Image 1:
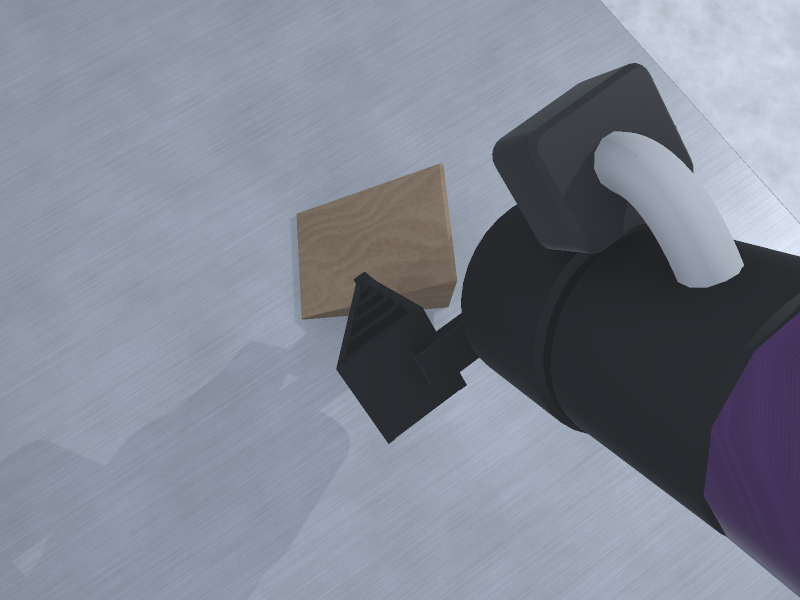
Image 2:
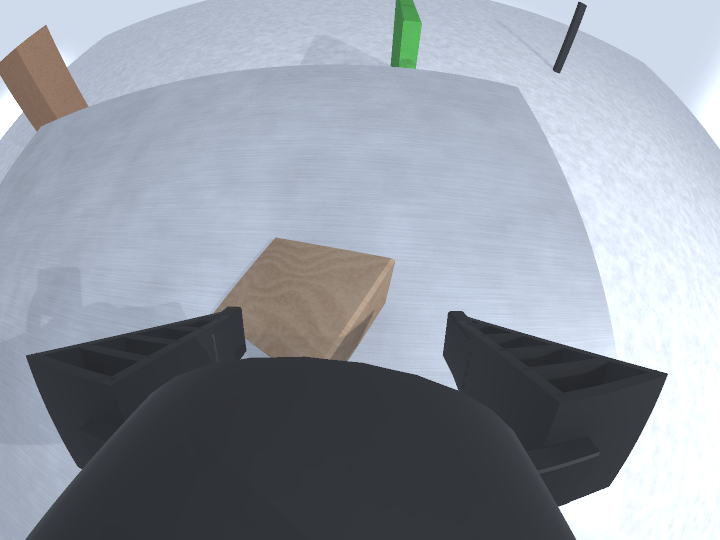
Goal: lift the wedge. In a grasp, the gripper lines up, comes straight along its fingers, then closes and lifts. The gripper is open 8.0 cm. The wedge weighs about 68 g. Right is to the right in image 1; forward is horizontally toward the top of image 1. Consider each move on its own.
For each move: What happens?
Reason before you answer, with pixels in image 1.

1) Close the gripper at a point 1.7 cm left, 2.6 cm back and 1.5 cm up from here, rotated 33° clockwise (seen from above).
Open fingertips: (315, 289) and (500, 278)
Their height above the table: 5.4 cm
Way in: clear.
Between the pads: nothing. They close 0.6 cm short of it.
Answer: The fingers miss it, and close on air.

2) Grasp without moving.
Open fingertips: (375, 287) and (511, 192)
Their height above the table: 4.0 cm
Way in: clear.
The fingers overlap it by 1.7 cm from their tips.
They meet a corner or a slope.
That's too steep for friction to hold.
Answer: It slips out of the fingers as they lift.
